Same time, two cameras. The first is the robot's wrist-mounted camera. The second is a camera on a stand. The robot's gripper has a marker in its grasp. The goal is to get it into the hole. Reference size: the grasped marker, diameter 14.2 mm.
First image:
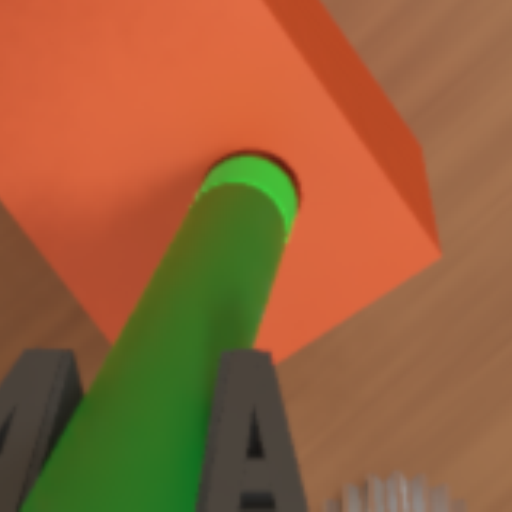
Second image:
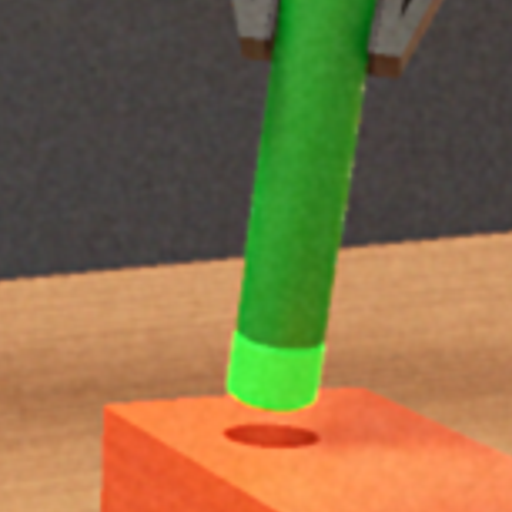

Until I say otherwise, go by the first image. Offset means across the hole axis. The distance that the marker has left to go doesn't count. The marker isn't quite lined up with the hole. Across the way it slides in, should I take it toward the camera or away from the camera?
away
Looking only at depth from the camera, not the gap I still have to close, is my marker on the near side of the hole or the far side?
It's on the near side.
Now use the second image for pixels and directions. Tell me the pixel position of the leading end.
[270, 397]
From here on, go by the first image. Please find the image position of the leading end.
[248, 203]
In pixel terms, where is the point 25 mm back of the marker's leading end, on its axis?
[216, 276]
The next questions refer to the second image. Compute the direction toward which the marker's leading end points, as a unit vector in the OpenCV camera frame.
[-0.05, 0.93, 0.37]
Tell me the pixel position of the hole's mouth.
[271, 435]
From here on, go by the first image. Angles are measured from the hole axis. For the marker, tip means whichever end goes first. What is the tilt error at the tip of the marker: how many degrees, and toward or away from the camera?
8° away from the camera
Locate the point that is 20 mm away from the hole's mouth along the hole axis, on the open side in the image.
[242, 271]
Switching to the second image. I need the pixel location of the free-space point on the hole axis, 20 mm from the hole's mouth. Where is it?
[276, 316]
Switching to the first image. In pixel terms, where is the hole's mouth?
[250, 197]
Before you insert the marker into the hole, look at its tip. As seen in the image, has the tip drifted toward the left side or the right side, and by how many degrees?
The right side, 7 degrees
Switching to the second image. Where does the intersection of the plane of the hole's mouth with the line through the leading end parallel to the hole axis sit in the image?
[268, 440]
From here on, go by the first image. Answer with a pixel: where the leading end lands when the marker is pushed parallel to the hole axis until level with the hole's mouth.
[250, 179]
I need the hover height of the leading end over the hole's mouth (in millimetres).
7.2
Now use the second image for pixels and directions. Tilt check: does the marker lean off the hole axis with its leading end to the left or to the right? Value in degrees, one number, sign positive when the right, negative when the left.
-5
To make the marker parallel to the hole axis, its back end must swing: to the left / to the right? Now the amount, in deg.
5° left
